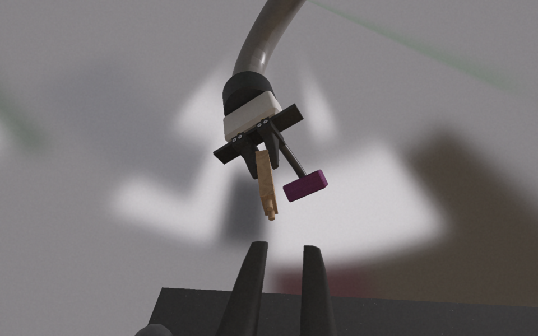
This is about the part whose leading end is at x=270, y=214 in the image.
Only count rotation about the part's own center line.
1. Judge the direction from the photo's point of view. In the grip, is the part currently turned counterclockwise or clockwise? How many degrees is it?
clockwise, 22°
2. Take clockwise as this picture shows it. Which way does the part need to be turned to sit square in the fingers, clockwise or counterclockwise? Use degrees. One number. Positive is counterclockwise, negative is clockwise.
+22
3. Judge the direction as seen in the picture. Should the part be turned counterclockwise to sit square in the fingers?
yes
